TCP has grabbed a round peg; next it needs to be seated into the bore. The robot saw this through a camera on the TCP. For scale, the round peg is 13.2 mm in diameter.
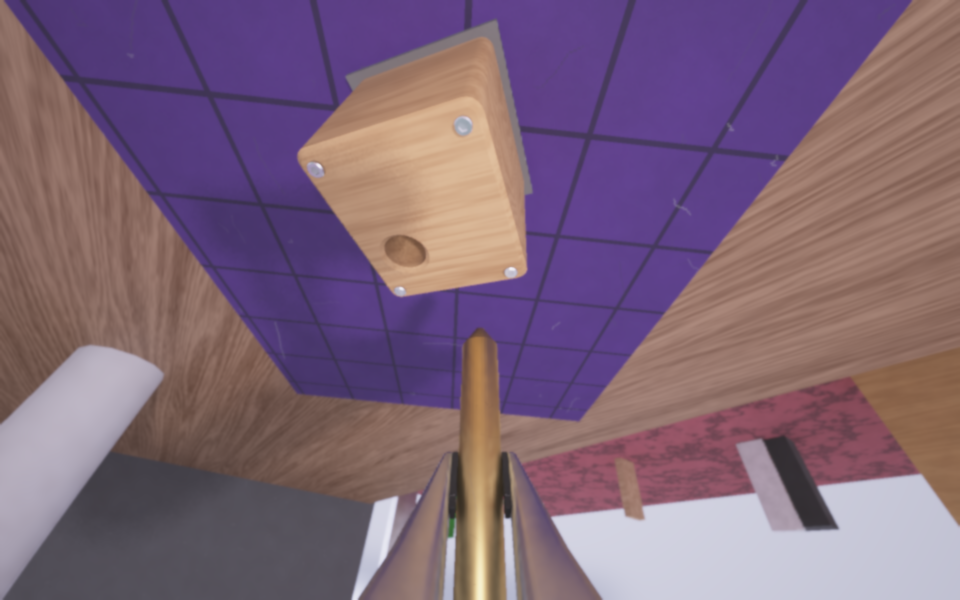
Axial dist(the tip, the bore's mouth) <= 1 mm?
No
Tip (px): (480, 329)
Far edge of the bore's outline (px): (403, 269)
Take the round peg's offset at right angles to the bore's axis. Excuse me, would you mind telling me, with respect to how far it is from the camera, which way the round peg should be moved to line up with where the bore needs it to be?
Nearer the camera
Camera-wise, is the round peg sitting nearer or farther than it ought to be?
farther
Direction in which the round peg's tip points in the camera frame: [0.00, -0.76, 0.65]
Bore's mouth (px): (404, 254)
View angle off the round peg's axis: 54°
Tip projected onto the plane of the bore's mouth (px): (481, 315)
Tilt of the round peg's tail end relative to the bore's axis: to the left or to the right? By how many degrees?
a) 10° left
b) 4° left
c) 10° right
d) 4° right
d
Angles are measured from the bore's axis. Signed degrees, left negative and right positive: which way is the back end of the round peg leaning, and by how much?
+4°
